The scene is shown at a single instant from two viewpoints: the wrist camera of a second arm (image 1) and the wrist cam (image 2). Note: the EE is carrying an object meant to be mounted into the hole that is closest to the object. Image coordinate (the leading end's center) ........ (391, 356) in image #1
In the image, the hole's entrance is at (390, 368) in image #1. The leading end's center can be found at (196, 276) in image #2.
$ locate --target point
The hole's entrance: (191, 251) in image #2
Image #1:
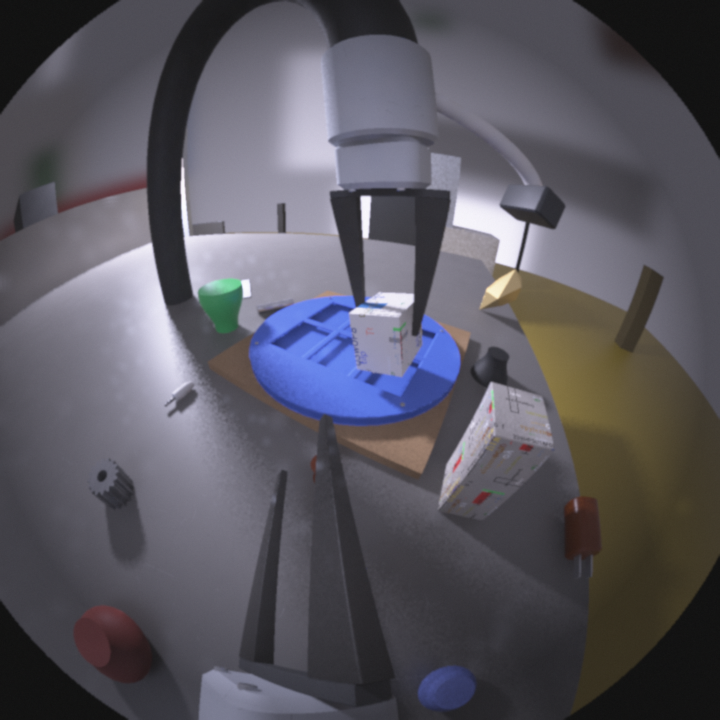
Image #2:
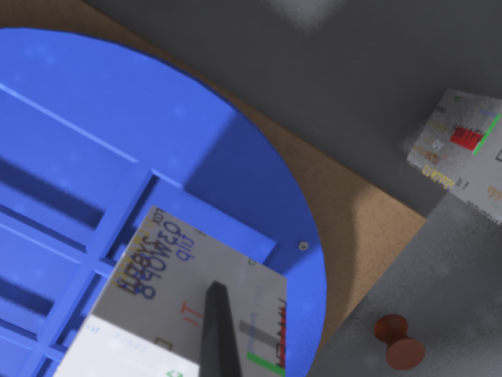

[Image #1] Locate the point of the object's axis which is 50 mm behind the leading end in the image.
(387, 303)

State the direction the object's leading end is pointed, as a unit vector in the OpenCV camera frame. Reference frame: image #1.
[0.14, 0.87, 0.47]

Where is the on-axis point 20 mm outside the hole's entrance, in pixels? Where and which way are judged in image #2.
(186, 276)

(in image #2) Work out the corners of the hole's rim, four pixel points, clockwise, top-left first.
(152, 174), (278, 244), (225, 317), (104, 258)

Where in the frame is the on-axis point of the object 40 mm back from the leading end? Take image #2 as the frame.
(169, 367)

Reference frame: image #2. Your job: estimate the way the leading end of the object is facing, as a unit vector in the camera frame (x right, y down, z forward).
[0.09, -0.50, 0.86]

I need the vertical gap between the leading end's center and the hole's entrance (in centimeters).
1.65 cm

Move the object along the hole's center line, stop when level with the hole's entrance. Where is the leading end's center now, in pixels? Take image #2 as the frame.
(199, 255)

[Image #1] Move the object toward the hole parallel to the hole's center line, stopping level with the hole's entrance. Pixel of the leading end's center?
(389, 371)

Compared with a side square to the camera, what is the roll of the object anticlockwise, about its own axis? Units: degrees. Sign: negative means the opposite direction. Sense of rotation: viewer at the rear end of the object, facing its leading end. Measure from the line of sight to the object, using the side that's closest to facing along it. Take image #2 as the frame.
-15.8

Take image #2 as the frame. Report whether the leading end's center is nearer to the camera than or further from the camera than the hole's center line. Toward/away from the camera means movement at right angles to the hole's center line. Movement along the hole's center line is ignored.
Further

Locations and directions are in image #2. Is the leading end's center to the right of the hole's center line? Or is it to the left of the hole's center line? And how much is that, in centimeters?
Right, 0.36 cm

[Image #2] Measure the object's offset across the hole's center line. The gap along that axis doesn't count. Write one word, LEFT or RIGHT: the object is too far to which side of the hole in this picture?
RIGHT

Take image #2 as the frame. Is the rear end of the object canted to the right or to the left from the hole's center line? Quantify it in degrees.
Left, 5.5°

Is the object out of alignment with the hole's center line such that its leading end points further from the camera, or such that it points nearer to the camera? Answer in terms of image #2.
Nearer

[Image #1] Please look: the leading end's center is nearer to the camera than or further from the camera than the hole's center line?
Nearer

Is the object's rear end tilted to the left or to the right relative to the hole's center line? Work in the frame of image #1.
Left

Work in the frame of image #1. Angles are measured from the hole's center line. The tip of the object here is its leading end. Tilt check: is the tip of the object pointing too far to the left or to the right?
right
